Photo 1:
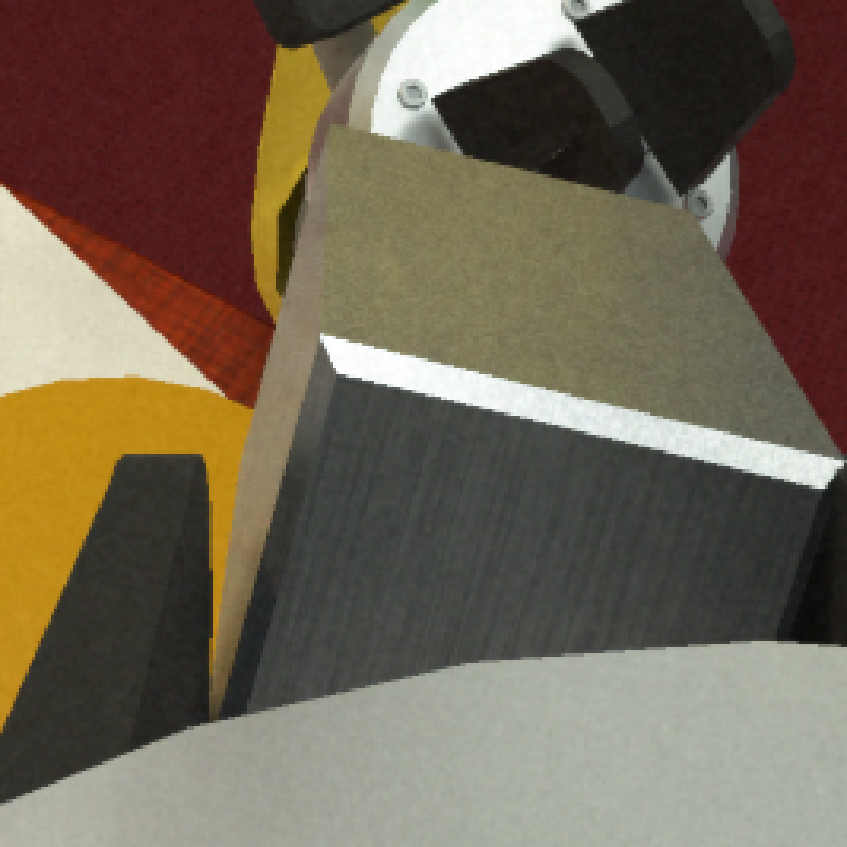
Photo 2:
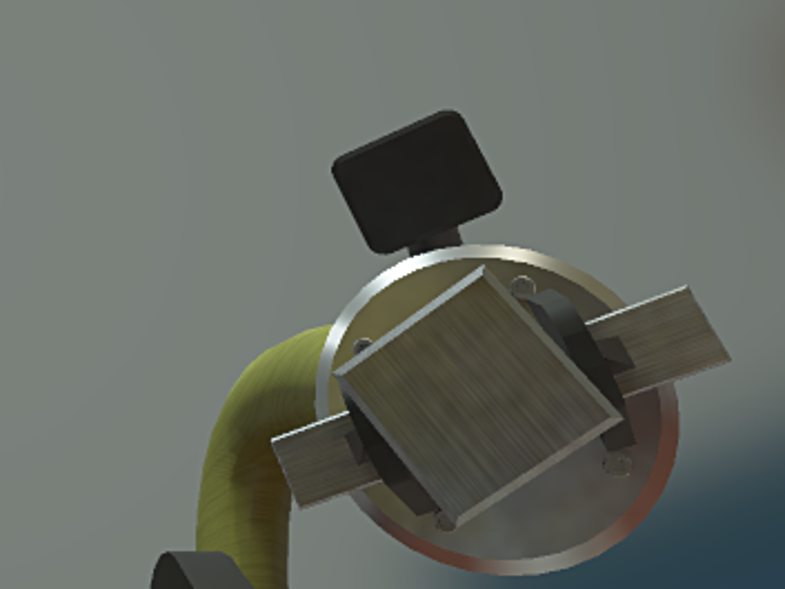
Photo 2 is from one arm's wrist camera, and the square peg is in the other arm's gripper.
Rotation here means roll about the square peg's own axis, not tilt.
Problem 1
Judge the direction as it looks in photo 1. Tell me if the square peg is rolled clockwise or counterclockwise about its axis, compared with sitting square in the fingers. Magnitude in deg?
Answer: clockwise, 14°
